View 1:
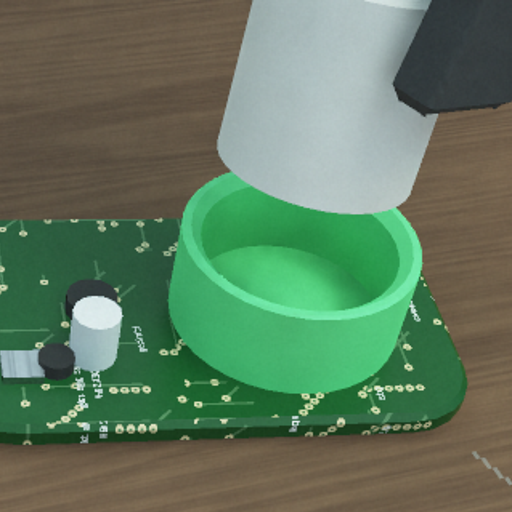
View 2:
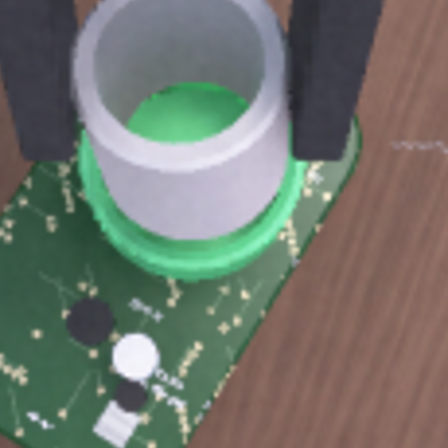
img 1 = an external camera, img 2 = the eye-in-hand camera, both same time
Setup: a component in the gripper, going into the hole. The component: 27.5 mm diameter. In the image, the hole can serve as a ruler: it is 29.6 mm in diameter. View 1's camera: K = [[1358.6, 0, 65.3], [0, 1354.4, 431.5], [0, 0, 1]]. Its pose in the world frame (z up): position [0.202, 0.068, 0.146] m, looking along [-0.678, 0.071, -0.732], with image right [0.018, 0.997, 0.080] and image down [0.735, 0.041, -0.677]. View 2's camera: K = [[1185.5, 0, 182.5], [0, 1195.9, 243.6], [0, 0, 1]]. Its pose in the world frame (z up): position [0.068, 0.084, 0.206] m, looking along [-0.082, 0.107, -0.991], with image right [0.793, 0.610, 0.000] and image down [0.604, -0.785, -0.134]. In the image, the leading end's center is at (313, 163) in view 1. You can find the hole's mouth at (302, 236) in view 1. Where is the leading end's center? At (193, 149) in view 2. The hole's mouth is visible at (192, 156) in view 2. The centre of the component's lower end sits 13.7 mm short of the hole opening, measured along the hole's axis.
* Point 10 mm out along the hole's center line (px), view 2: (193, 142)
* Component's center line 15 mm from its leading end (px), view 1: (344, 62)
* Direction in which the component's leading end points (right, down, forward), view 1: [-0.16, 0.78, 0.61]
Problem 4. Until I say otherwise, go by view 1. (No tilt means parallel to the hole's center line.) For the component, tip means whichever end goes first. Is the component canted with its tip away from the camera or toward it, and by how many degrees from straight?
Tip toward the camera, 10.0°
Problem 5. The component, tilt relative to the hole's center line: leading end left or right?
Left
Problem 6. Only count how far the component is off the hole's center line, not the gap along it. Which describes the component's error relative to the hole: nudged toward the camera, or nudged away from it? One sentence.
It's nudged toward the camera.
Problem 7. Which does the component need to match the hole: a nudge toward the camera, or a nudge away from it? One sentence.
It needs a nudge away from the camera.
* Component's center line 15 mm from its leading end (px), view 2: (186, 108)
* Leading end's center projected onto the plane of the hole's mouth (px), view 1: (294, 240)
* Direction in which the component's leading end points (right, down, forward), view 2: [0.07, 0.29, 0.95]
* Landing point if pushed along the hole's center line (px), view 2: (192, 168)
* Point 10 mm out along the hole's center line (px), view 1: (317, 180)
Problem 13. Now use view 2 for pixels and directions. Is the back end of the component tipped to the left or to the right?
left
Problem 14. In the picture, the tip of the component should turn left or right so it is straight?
left
